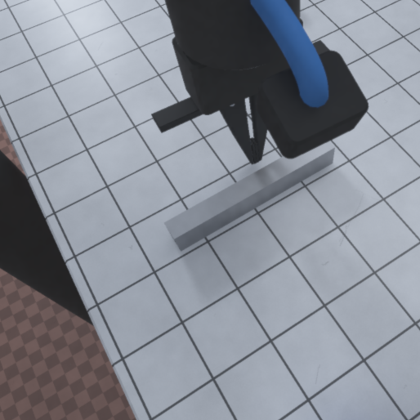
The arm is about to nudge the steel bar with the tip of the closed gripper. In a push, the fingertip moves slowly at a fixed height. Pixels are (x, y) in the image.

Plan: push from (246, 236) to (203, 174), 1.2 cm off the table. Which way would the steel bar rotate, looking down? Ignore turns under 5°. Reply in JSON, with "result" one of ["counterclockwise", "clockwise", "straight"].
{"result": "clockwise"}
